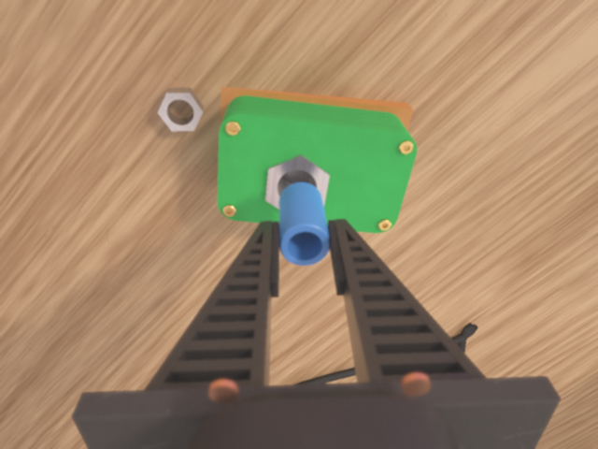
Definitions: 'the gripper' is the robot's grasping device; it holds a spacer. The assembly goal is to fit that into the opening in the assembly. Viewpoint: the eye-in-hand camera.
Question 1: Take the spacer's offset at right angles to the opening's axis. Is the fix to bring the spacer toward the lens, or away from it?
Away from the lens, 2.8 mm.

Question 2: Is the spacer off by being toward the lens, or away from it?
Toward the lens, 2.8 mm.

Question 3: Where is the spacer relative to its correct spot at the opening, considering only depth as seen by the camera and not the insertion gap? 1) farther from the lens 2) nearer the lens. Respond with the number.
2

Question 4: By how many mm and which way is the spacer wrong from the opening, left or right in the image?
1.1 mm right

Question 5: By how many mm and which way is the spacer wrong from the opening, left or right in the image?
1.1 mm right

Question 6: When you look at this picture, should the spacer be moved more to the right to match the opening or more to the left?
left
